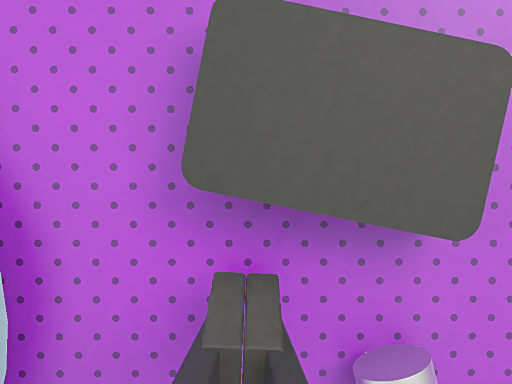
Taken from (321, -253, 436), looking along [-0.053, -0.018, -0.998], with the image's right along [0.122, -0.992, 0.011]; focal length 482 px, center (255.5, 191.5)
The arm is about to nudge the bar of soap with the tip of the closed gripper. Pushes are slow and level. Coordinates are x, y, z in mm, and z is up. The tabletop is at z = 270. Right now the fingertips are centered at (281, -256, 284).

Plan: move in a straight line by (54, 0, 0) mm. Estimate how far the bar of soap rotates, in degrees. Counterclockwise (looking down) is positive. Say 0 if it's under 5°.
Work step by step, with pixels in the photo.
The push goes from (245, 291) to (266, 123).
In the photo, it goes mostly up.
The center of mass is at (339, 122).
The push's line passes left of the center of mass.
Pushing up, left of the center of mass, turns it clockwise.
Answer: -25
